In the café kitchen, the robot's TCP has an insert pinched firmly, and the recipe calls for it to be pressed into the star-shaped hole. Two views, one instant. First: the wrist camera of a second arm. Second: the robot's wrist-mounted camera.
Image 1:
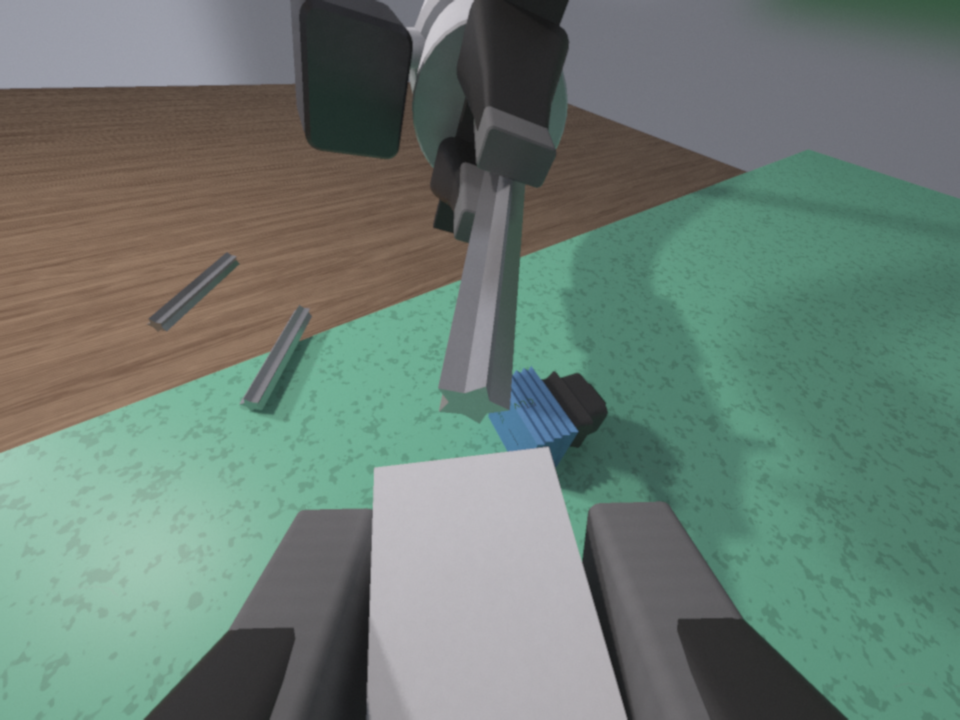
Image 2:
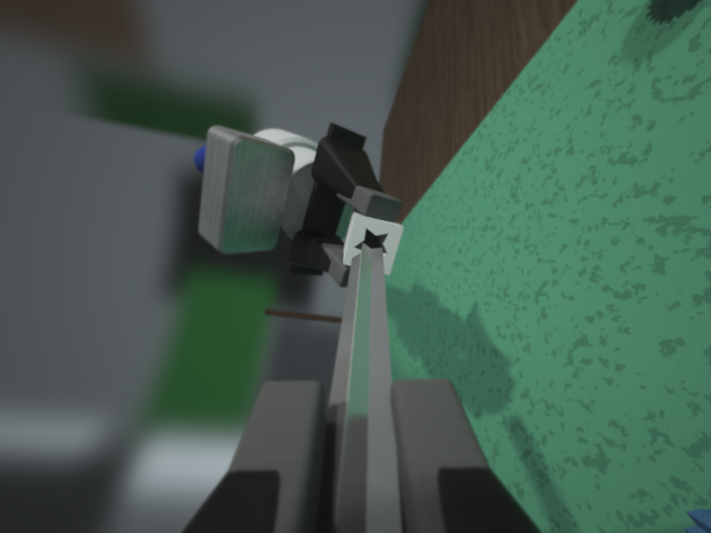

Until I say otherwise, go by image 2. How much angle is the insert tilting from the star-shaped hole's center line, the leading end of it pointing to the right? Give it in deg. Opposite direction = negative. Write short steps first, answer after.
Leading end at (369, 257)
50 mm back along its center line: (365, 355)
If it were straight, that would be at (388, 309)
The difference has a component of 21.0 px to the left
At about 4.51 px/mm, that's 21.0 / 4.51 = 4.7 mm
Its tail end leans asin(4.7 / 50) = 5° that way, so its leading end points to the right
=> +5

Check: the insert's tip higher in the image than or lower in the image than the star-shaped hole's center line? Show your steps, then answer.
Leading end at (369, 257), star-shaped hole at (373, 245)
Gap along the axis ≈ 12.7 mm
Pushed straight in, it lands at (366, 250)
Its miss has a component of 4.9 px toward the bottom of the picture
Scale that way ≈ 2.24 px/mm
Offset = 4.9 / 2.24 = 2.2 mm
=> Lower

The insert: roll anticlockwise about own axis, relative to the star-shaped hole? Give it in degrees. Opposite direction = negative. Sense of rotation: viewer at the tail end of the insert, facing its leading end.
+1

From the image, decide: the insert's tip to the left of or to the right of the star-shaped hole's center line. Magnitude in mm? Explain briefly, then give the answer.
Leading end at (369, 257), star-shaped hole at (373, 245)
Gap along the axis ≈ 12.7 mm
Pushed straight in, it lands at (366, 250)
Its miss has a component of 6.4 px to the left
Scale that way ≈ 2.28 px/mm
Offset = 6.4 / 2.28 = 2.8 mm
=> 2.8 mm left

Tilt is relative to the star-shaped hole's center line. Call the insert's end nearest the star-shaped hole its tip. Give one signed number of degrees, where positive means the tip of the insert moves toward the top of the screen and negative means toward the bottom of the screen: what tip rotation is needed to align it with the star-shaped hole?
-14

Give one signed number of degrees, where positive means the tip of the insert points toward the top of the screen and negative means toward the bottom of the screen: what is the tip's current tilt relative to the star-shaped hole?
14
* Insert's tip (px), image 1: (470, 405)
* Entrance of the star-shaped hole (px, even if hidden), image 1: (462, 486)
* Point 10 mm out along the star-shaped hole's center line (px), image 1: (455, 427)
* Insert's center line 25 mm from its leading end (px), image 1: (485, 302)
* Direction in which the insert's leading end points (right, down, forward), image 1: [-0.11, 0.79, -0.60]
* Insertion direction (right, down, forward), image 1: [0.15, 0.78, -0.61]
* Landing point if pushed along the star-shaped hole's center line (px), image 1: (481, 478)

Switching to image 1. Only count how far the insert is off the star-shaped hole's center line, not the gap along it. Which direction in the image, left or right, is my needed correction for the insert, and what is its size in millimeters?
Left, 3.0 mm

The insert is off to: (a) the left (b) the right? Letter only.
b
